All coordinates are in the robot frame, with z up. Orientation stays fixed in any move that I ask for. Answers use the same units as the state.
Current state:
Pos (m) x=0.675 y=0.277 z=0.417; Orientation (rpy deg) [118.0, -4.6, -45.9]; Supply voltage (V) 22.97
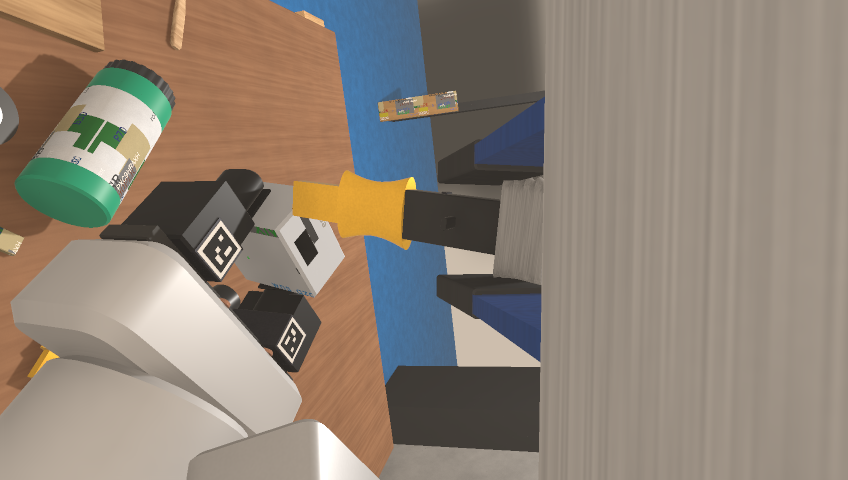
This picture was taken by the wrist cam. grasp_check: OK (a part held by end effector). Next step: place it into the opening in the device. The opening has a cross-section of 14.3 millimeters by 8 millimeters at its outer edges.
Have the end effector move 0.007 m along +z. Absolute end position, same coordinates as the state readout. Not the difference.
x=0.675 y=0.277 z=0.424
